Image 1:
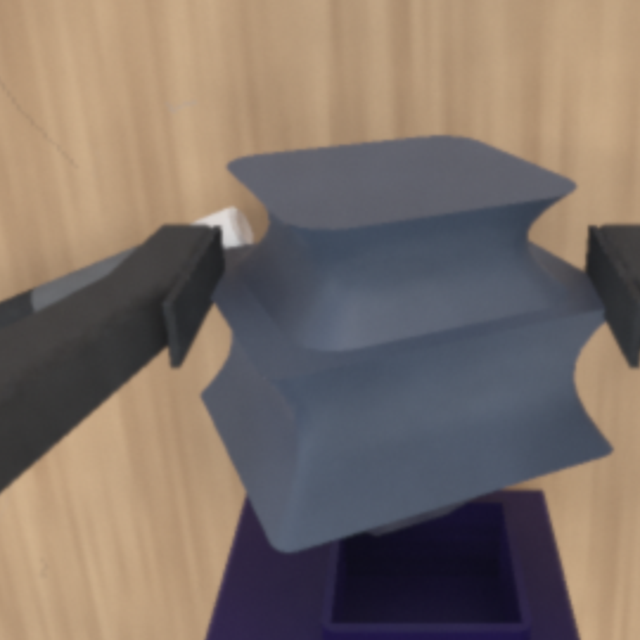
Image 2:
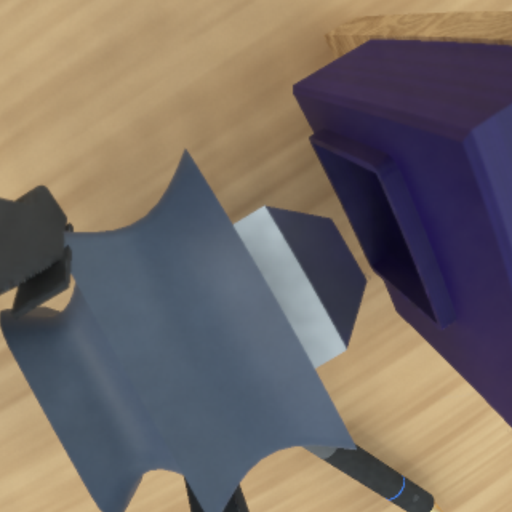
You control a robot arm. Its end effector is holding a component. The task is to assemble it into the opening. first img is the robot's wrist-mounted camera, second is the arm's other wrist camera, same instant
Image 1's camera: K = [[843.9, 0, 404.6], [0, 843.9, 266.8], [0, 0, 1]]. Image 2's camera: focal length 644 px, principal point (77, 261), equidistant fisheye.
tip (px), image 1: (396, 502)
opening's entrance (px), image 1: (424, 557)
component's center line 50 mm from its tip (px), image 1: (394, 243)
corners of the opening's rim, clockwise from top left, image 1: (343, 502), (502, 502), (522, 623), (330, 623)
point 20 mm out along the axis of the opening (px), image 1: (425, 461)
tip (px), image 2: (343, 251)
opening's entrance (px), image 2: (373, 227)
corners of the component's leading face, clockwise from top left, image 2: (322, 225), (331, 218), (367, 280), (354, 281)
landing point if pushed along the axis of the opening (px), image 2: (367, 237)
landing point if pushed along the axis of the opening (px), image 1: (396, 527)
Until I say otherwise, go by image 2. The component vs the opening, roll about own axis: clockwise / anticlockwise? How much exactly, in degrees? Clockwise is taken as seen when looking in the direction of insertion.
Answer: anticlockwise, 25°
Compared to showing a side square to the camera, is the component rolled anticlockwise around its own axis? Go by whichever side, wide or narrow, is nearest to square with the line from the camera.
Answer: no
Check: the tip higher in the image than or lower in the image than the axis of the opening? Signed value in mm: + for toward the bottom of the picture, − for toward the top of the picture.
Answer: 0.9
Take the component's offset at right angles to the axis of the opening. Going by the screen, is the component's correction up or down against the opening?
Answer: The correction is up on the screen.
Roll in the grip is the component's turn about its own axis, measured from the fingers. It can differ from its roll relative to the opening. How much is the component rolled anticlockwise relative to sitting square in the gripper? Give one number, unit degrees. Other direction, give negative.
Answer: 25
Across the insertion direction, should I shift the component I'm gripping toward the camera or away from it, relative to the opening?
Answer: I should shift it toward the camera.
